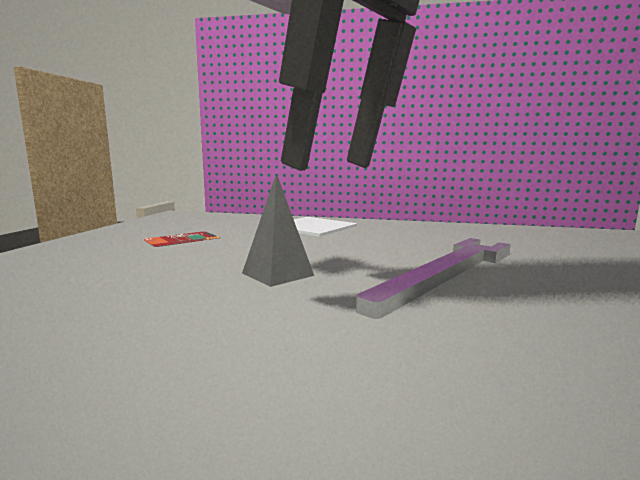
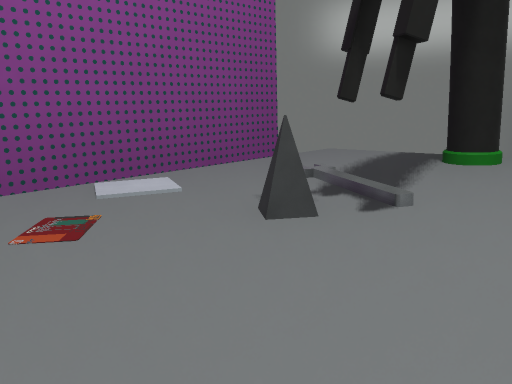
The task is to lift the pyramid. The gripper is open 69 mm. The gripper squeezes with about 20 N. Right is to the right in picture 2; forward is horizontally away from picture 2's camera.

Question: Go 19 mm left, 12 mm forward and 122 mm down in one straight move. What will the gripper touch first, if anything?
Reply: The table
